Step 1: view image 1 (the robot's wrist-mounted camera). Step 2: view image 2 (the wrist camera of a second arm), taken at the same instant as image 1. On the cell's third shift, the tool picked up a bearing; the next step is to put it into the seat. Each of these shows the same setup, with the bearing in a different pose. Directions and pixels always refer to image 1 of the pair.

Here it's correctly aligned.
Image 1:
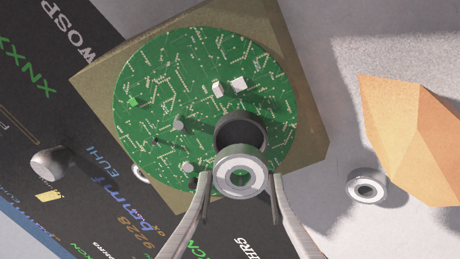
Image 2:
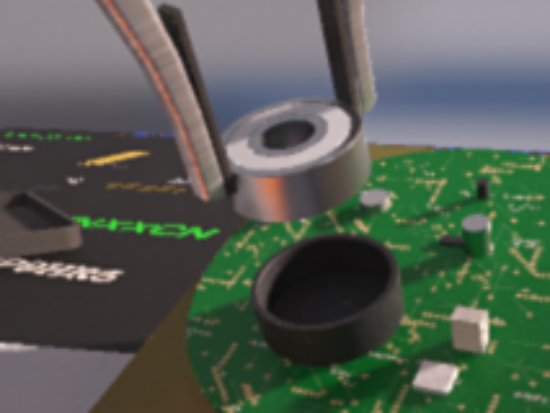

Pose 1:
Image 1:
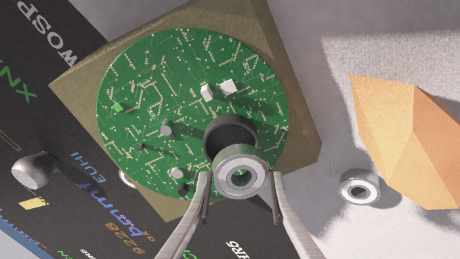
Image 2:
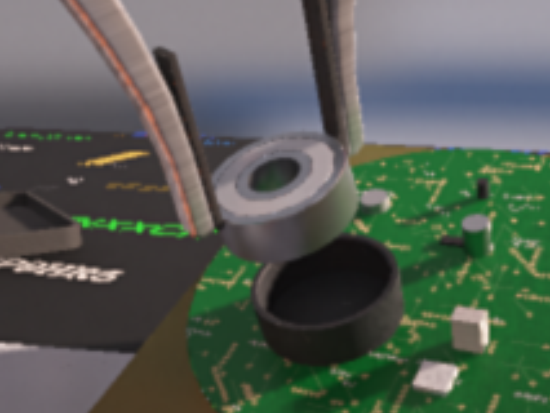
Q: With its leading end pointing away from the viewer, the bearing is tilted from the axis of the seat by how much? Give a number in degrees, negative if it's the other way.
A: -1

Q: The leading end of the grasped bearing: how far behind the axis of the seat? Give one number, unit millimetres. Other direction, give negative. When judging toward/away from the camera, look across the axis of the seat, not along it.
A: 0.9
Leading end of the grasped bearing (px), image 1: (238, 166)
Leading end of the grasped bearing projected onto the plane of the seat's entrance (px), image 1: (237, 148)

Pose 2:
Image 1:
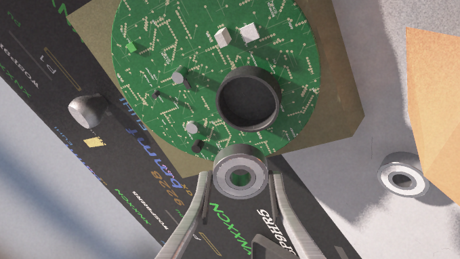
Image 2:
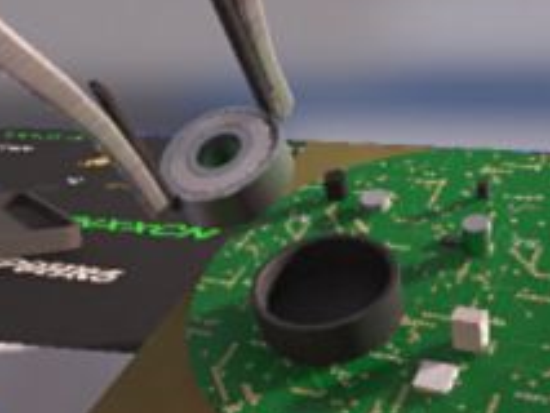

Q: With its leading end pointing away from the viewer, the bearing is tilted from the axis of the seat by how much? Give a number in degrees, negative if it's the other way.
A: 9

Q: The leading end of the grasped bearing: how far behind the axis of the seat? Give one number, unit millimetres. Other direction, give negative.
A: 30.5
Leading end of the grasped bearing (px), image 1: (240, 166)
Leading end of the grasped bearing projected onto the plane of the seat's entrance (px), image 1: (245, 151)
